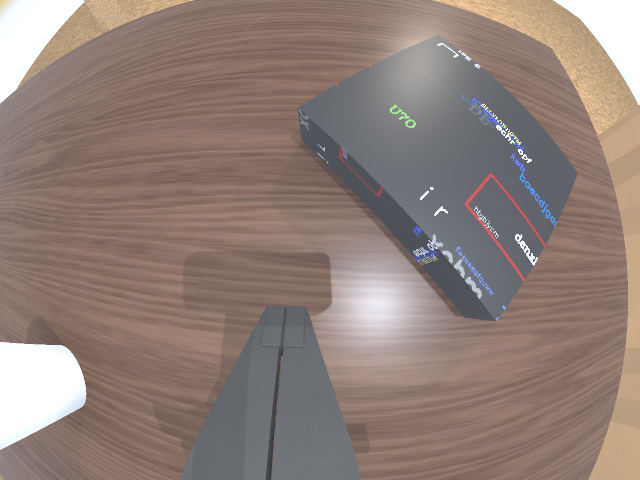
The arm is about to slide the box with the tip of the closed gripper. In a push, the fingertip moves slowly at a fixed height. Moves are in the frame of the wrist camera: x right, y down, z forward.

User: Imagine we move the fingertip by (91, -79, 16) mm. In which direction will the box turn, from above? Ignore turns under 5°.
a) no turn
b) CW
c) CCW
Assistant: a
